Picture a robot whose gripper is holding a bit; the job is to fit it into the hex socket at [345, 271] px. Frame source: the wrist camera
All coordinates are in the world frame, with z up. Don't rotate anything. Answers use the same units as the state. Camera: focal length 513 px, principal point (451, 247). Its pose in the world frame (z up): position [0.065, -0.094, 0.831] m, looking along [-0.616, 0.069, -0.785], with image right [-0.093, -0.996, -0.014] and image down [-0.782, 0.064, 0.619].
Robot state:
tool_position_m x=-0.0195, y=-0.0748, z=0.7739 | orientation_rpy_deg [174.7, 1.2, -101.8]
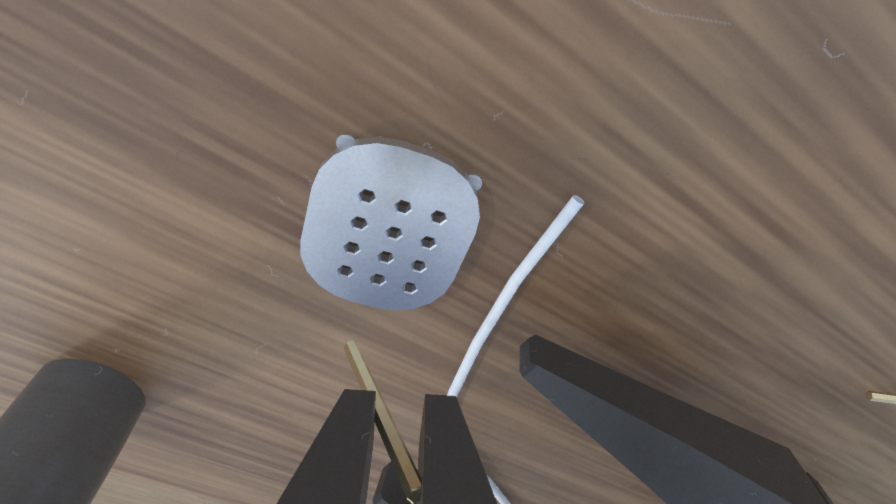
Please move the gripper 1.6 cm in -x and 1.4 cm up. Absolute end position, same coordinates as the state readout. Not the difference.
x=-0.0355, y=-0.0748, z=0.7879
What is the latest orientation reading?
[174.7, 1.2, -101.8]
